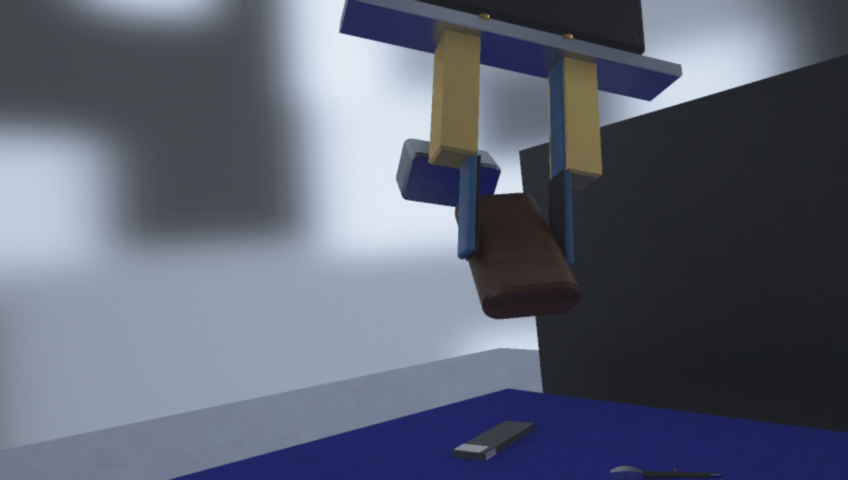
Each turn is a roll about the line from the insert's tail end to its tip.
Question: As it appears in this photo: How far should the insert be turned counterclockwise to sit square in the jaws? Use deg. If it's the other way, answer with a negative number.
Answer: -15
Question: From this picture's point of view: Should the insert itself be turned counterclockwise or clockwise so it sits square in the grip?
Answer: clockwise
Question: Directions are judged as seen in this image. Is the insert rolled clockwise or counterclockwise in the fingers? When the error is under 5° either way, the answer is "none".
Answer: counterclockwise
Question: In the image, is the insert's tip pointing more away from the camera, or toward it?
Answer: toward
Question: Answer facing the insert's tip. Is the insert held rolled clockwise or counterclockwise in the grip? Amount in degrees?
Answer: counterclockwise, 15°
